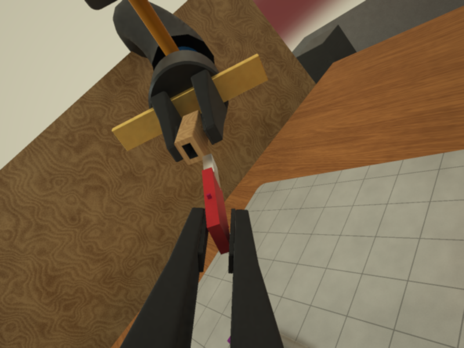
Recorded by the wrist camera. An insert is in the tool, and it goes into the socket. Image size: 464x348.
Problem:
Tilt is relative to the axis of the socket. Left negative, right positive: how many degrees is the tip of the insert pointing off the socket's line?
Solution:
-8°

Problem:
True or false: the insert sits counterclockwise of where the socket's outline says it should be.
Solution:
False.

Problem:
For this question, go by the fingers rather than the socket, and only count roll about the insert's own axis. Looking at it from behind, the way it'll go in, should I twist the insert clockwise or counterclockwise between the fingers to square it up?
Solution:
clockwise

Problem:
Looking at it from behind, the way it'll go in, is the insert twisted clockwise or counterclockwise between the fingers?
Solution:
counterclockwise

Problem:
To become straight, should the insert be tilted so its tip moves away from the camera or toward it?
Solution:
It should be tilted so its tip moves toward the camera.

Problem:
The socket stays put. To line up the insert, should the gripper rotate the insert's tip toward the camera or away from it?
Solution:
Rotate the tip 5° toward the camera.

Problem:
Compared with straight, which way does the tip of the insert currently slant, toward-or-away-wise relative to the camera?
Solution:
Away from the camera

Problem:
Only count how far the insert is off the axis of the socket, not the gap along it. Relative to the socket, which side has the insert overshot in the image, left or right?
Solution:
Right
